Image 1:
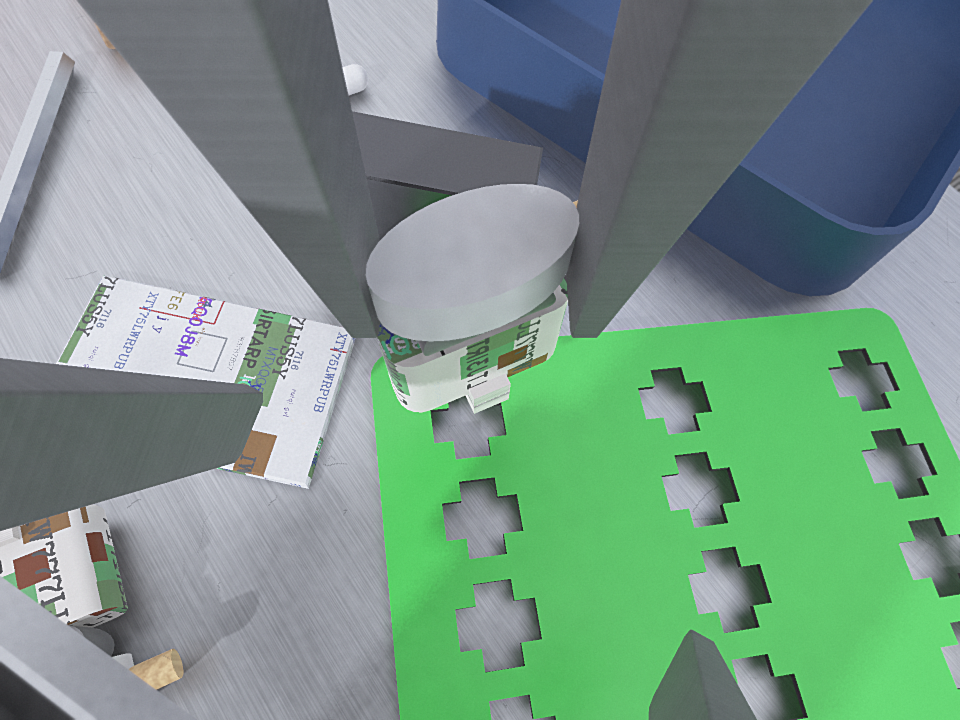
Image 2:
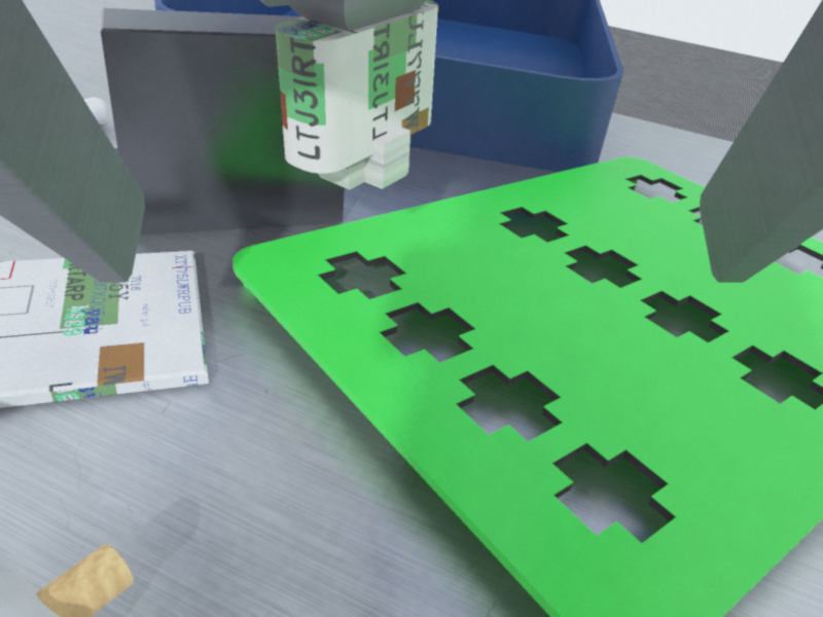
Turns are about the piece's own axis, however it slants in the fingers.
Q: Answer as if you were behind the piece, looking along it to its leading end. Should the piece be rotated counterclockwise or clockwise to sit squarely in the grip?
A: Clockwise

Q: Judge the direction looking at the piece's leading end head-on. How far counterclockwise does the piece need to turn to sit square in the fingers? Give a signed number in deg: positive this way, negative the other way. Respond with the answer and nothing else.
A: 24

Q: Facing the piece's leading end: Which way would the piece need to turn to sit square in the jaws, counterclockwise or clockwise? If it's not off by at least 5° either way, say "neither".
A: Counterclockwise
